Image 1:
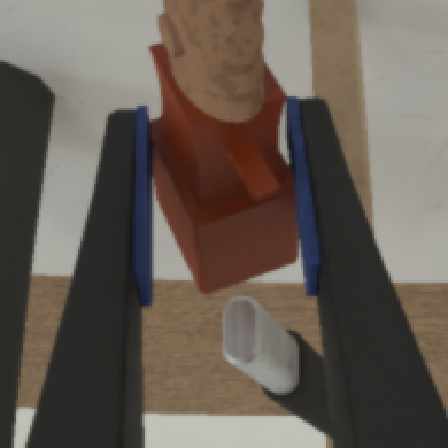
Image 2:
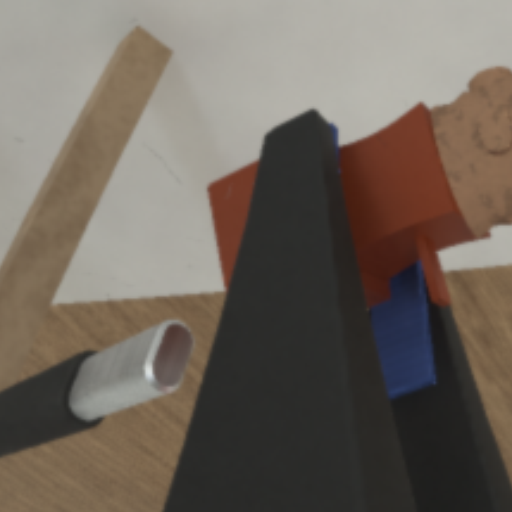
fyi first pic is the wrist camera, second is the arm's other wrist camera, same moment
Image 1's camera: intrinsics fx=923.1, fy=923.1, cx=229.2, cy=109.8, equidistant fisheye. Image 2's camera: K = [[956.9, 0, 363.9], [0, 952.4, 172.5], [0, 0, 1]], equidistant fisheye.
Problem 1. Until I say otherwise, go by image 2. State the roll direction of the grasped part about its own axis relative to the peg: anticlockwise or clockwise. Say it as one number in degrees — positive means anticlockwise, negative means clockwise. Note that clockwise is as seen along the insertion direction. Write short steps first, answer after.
Across its leading end, its midline runs from [237, 198] to [262, 331]
Matched to the peg, that would run from [255, 213] to [243, 318]
So it's rolled about 25° anticlockwise
=> 25
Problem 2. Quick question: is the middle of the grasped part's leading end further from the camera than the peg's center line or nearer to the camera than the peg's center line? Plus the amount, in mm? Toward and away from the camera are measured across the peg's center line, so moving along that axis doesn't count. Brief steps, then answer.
Image 2: leading end at [249, 263], peg at [172, 354]
Image 1: leading end at [225, 228], peg at [240, 329]
Let g be the gap along the axis, d the offset away from image 2's camera, and s the offset downward in image 2
s ≈ -7.1 mm
In image 2 it looks 14.8 mm out along the axis: 0.55 g + 0.84 d + 0.04 s = 14.8
In image 1 it looks -10.1 mm across the axis (down is positive): -1.0 d - 0.07 s = -10.1
Solving: g = 11.2 mm, d = 10.6 mm
=> Further, 10.6 mm
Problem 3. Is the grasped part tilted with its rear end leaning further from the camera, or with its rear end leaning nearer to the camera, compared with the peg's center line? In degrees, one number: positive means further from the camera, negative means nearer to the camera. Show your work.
Leading end at [249, 263]
30 mm back along its center line: [440, 178]
If it were straight, that would be at [396, 188]
The difference has a component of 57.9 px further from the camera
At about 5.15 px/mm, that's 57.9 / 5.15 = 11.2 mm
Its rear end leans asin(11.2 / 30) = 22° that way, so its leading end points nearer to the camera
=> 22
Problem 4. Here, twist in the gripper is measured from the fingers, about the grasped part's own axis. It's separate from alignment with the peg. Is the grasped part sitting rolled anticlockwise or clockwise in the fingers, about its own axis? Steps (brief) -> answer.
Across its leading end, its midline runs from [237, 198] to [262, 331]
Square in the fingers, that would run from [251, 208] to [247, 322]
So it's rolled about 19° anticlockwise
=> Anticlockwise
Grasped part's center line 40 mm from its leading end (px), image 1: [212, 23]
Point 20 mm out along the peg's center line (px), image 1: [197, 293]
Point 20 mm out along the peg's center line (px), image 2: [253, 320]
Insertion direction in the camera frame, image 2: [-0.66, 0.36, 0.66]
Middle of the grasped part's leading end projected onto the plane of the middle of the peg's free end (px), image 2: [206, 285]
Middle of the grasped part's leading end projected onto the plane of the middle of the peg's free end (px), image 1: [246, 252]
